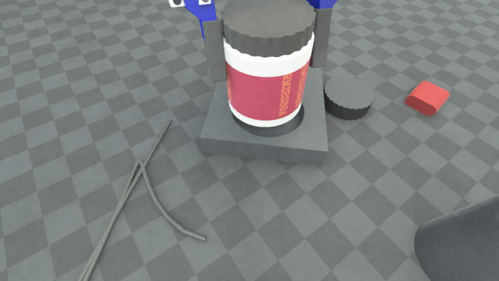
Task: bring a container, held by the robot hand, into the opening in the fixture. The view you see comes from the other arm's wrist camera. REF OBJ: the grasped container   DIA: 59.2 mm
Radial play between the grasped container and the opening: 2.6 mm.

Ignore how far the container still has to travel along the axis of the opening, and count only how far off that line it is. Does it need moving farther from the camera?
Yes.

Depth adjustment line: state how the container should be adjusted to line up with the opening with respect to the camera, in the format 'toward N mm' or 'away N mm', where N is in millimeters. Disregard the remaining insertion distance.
away 4.4 mm

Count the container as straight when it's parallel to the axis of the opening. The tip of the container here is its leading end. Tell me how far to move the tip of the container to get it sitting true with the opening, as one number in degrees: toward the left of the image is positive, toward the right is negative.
2°

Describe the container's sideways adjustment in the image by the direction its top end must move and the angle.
Right, 2°

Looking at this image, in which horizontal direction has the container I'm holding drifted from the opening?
To the left.

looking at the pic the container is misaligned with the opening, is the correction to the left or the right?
to the right
